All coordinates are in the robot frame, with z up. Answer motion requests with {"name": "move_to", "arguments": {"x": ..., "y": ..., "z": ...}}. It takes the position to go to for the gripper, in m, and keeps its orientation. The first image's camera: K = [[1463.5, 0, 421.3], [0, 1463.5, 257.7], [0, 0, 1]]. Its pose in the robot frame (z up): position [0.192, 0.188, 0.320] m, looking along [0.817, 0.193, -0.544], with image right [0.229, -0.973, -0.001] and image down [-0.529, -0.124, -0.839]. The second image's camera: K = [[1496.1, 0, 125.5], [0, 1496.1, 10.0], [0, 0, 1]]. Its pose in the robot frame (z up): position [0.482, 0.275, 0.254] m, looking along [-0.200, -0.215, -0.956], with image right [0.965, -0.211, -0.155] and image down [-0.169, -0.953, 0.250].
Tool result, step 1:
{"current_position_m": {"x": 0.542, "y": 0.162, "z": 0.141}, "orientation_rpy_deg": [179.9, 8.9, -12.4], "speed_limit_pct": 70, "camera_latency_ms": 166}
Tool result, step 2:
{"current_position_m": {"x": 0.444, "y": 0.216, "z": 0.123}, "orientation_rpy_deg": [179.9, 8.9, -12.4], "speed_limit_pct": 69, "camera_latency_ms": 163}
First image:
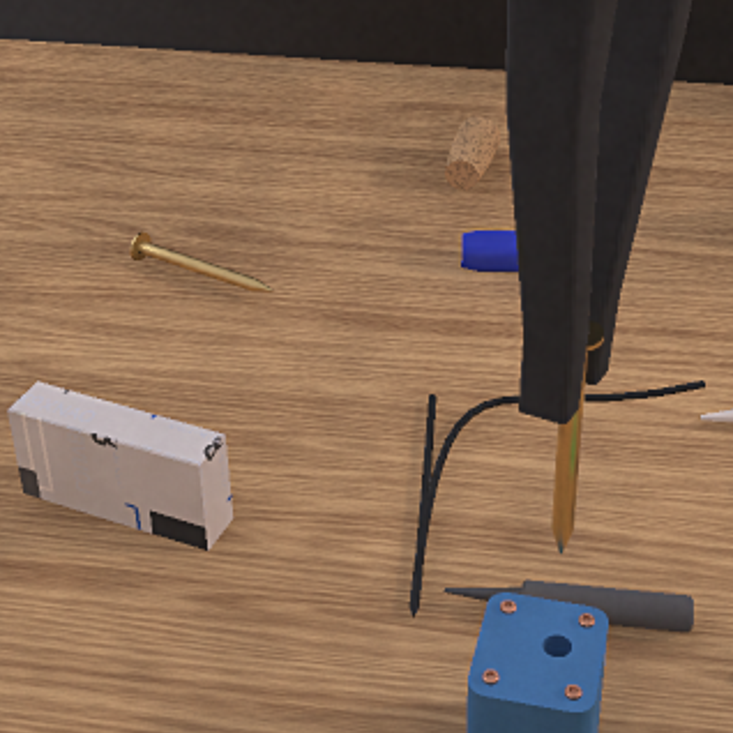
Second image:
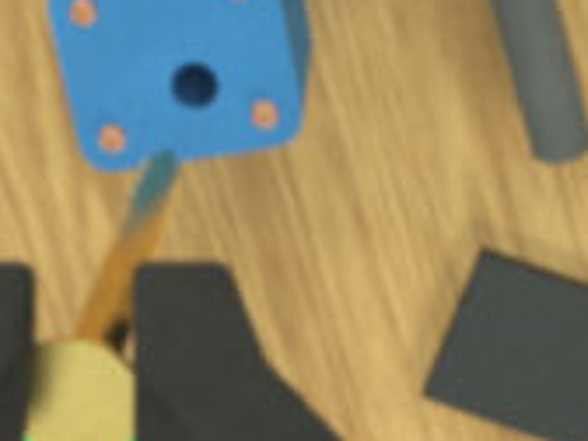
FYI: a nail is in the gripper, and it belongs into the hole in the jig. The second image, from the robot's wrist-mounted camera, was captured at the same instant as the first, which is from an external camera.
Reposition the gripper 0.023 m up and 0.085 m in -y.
{"name": "move_to", "arguments": {"x": 0.444, "y": 0.131, "z": 0.146}}

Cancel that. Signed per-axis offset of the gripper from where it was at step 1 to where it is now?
{"x": -0.098, "y": 0.054, "z": -0.018}

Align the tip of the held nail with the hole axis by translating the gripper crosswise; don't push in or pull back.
{"name": "move_to", "arguments": {"x": 0.444, "y": 0.215, "z": 0.123}}
